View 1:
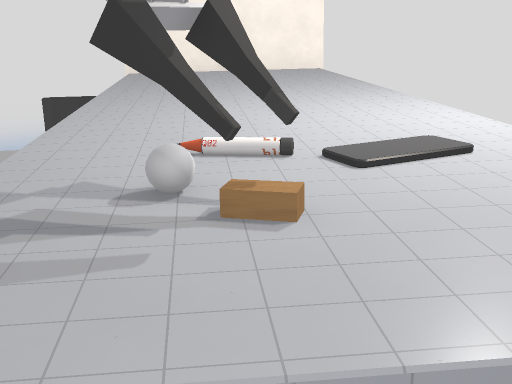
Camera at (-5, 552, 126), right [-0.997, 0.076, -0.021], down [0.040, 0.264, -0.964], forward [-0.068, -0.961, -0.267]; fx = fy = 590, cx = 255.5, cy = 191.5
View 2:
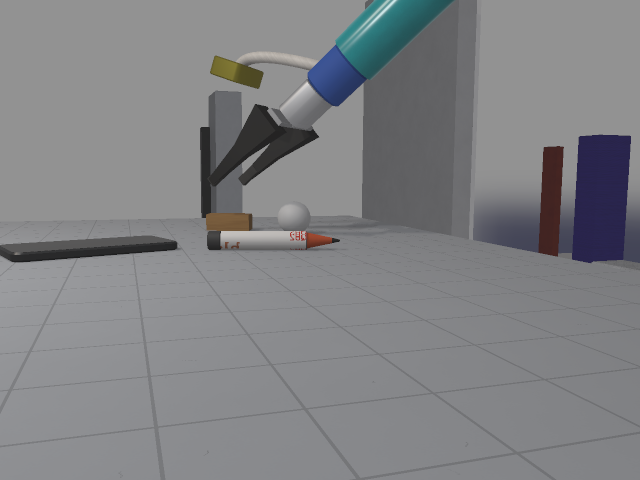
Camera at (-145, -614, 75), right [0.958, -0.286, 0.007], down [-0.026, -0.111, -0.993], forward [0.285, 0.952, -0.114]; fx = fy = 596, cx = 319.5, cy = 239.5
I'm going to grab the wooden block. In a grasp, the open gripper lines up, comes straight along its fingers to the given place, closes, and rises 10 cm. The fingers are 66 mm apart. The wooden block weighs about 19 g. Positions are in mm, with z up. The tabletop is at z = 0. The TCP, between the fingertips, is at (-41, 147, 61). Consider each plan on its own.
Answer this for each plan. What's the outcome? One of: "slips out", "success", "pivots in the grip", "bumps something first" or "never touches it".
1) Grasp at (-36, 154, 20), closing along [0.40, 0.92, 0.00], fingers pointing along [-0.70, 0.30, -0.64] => success
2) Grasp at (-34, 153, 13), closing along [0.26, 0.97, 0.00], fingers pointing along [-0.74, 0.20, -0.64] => success
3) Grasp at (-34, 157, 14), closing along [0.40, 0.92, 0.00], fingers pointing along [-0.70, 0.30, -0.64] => success
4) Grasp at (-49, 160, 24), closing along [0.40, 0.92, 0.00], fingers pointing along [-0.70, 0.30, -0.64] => success
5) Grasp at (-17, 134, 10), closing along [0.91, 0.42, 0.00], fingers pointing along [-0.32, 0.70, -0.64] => slips out
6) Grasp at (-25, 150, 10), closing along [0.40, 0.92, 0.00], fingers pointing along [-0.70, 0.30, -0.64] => success
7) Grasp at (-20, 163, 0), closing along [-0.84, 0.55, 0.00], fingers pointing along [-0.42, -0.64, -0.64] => bumps something first
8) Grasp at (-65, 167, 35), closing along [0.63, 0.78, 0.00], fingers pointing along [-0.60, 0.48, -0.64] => never touches it
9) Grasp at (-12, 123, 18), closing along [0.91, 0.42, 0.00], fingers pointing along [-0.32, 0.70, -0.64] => never touches it
